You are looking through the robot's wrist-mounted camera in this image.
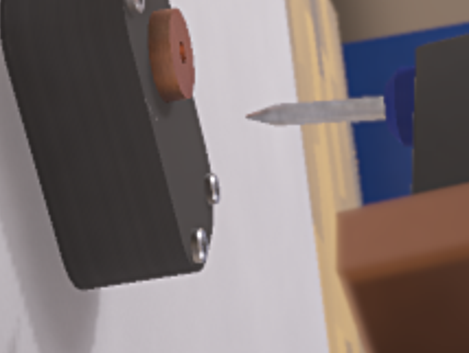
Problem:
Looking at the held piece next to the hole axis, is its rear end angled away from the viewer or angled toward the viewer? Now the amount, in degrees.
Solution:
toward, 9°

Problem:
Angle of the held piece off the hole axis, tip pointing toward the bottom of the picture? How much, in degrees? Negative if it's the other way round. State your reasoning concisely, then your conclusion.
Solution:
Tip at (245, 116)
20 mm back along its center line: (373, 108)
If it were straight, that would be at (375, 94)
The difference has a component of 12.5 px toward the bottom of the picture
At about 6.99 px/mm, that's 12.5 / 6.99 = 1.8 mm
Its rear end leans asin(1.8 / 20) = 5° that way, so its tip points toward the top of the picture
Answer: -5

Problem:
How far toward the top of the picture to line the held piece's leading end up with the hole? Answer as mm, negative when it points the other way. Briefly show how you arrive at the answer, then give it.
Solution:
Tip at (245, 116), hole at (182, 52)
Gap along the axis ≈ 8.8 mm
Pushed straight in, it lands at (189, 126)
Its miss has a component of 73.9 px toward the bottom of the picture
Scale that way ≈ 6.67 px/mm
Offset = 73.9 / 6.67 = 11.1 mm
Answer: +11.1
